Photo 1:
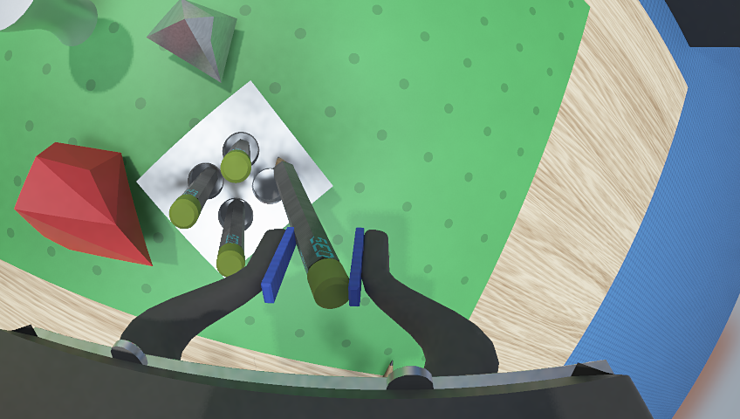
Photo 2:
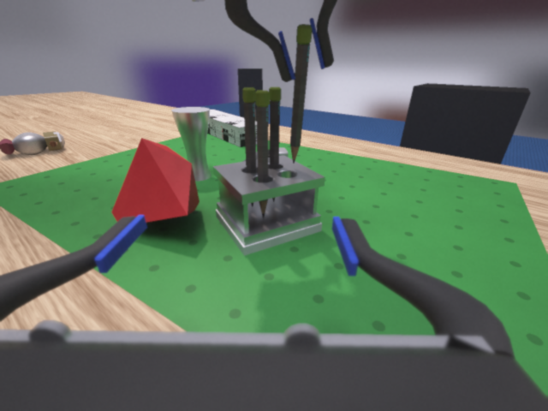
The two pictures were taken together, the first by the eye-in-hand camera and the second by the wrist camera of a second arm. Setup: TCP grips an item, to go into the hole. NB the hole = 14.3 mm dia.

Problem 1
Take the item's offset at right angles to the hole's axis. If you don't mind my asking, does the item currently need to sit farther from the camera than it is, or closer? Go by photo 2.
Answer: closer
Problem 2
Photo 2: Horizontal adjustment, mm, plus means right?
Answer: -4 mm
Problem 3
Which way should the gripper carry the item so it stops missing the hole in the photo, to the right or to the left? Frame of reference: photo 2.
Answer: It should carry it to the left.
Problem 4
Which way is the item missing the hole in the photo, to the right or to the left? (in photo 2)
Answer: It's missing it to the right.
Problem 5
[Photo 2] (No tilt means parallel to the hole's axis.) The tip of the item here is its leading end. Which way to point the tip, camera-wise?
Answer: Toward the camera.
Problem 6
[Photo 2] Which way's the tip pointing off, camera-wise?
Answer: Away from the camera.
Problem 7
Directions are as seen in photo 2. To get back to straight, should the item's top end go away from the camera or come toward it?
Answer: Away
